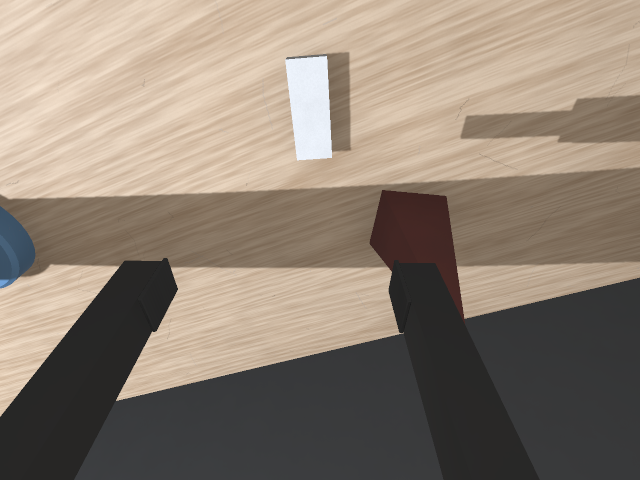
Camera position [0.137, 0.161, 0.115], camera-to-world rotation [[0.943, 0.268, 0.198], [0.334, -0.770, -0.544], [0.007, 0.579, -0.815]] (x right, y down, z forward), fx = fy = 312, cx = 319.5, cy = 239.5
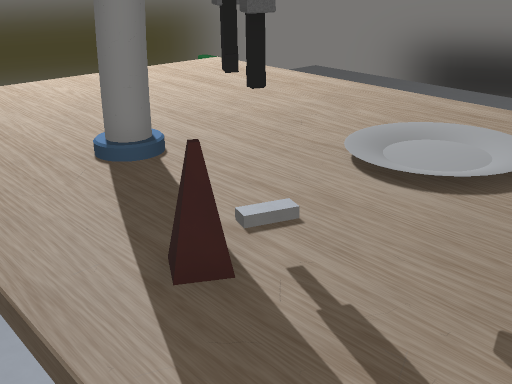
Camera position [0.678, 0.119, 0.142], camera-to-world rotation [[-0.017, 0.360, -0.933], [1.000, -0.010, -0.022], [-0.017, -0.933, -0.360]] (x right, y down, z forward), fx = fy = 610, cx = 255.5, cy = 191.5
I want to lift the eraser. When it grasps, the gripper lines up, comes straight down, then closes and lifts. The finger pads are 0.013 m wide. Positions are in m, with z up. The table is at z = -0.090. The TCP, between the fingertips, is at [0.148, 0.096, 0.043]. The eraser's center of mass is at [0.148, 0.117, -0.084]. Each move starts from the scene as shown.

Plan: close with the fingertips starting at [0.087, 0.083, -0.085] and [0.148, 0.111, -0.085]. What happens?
A finger hits the eraser on the way in.

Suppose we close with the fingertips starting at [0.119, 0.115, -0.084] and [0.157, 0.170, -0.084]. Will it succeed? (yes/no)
no

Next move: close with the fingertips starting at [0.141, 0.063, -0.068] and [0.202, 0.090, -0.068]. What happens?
The fingers miss it, and close on air.

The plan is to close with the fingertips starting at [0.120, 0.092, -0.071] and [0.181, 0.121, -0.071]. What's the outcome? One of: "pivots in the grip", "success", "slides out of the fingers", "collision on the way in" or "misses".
misses

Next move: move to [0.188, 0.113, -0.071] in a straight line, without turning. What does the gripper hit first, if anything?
Nothing

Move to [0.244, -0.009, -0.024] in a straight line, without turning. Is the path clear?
No.

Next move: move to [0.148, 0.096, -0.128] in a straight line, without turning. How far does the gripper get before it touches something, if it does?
About 0.133 m

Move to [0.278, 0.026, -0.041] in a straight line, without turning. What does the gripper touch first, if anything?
The plastic pyramid
